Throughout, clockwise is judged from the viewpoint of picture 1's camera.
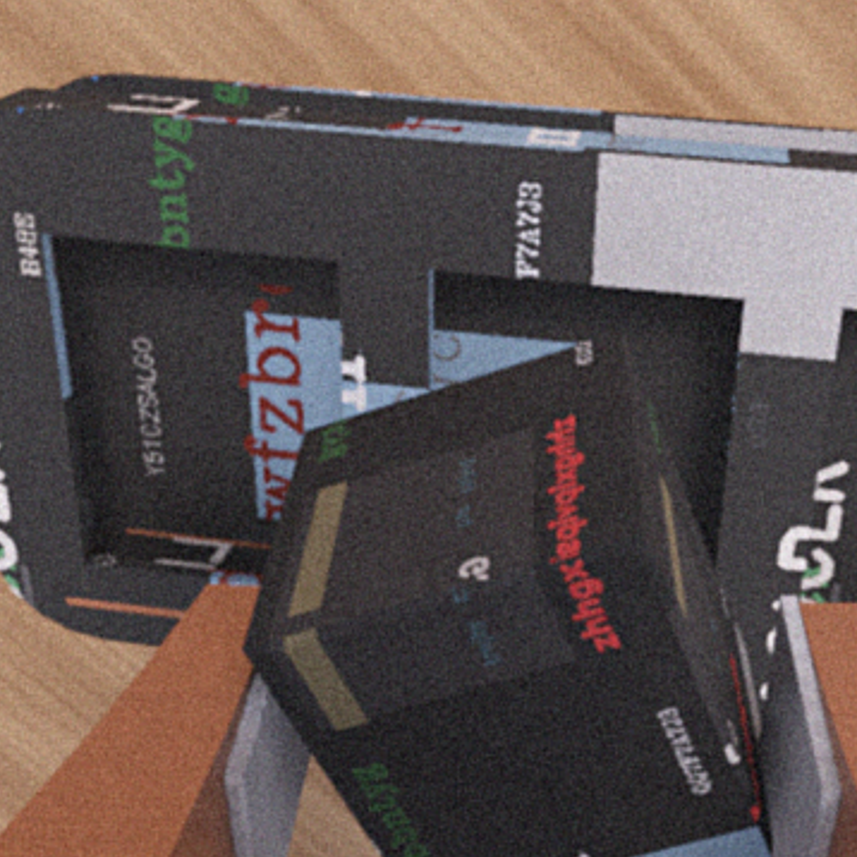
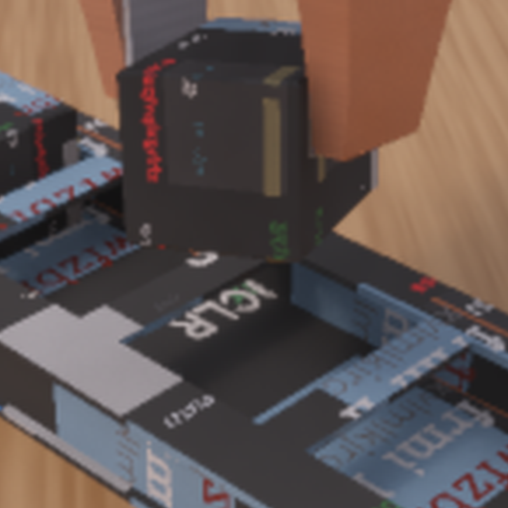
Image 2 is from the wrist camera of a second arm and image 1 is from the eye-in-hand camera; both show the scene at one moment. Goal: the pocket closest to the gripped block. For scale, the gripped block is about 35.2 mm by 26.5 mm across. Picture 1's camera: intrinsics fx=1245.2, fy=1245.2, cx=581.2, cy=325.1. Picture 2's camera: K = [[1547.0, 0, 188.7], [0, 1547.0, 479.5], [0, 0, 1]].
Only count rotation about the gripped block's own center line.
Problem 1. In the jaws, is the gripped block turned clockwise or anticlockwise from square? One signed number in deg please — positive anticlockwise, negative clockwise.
22

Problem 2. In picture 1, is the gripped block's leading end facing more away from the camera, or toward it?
away
